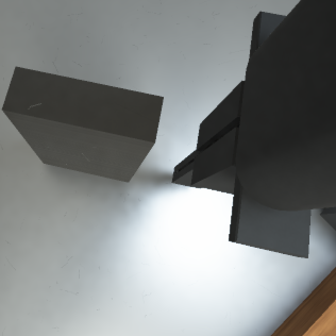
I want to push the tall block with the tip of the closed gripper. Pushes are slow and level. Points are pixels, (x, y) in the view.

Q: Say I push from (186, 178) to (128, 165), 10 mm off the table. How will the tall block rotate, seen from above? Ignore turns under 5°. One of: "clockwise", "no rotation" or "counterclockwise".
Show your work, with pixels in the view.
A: In the view, it goes mostly left.
The center of mass is at (86, 139). Projected to the push's height, it's at (88, 156).
The push's line passes through the center of mass.
Pushing left, through the center of mass, slides it with almost no turn.
Answer: no rotation
